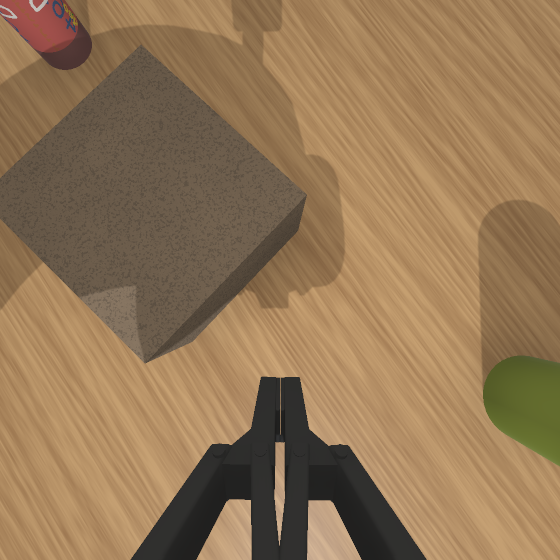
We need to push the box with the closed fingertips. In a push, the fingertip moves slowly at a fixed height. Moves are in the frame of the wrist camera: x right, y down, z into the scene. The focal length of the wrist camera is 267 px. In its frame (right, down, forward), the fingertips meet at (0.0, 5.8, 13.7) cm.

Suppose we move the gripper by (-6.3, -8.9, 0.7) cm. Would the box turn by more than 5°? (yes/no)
no

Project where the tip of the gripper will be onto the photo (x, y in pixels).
(163, 221)

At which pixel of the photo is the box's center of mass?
(170, 217)

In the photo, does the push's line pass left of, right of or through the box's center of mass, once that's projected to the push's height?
Through it
